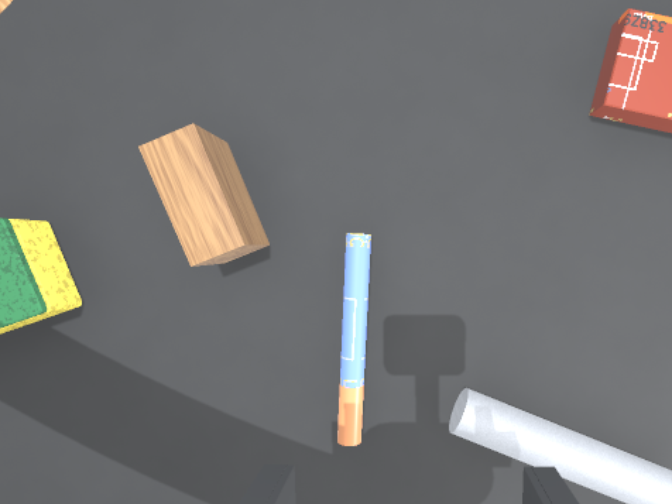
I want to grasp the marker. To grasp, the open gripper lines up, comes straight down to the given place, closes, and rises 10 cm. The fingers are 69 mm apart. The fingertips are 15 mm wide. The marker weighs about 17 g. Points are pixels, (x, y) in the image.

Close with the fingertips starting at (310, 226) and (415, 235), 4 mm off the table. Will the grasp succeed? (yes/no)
yes
